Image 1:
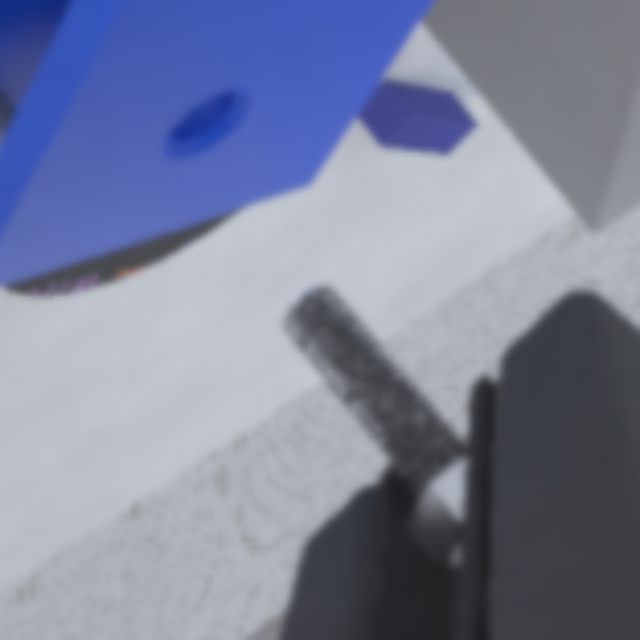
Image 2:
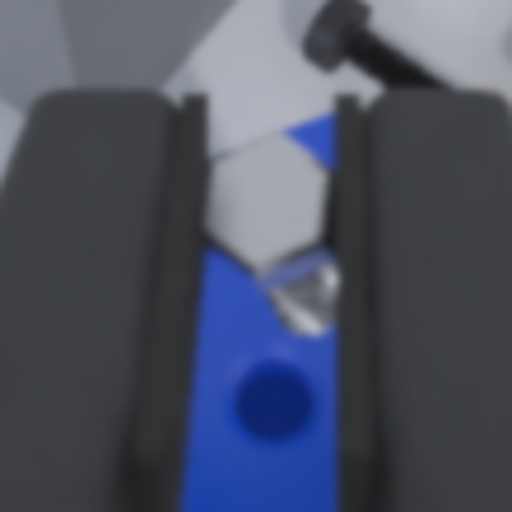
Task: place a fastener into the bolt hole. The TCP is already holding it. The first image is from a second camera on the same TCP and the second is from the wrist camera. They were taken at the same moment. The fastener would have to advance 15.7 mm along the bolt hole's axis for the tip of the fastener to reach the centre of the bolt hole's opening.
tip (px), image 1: (307, 306)
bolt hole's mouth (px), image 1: (207, 124)
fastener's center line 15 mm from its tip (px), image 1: (432, 456)
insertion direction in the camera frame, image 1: [-0.61, -0.70, 0.38]
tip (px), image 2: (309, 300)
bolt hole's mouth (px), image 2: (273, 395)
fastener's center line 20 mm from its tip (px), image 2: (269, 208)
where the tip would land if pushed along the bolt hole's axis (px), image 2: (310, 377)
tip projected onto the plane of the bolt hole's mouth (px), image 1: (194, 149)

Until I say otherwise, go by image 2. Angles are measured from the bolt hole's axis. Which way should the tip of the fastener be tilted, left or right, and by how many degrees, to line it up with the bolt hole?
Left, 7 degrees

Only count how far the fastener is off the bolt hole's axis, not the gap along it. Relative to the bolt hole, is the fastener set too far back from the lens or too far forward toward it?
Too far back from the lens, 1 mm.

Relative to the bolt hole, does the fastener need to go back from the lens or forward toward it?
Forward toward the lens, 1 mm.
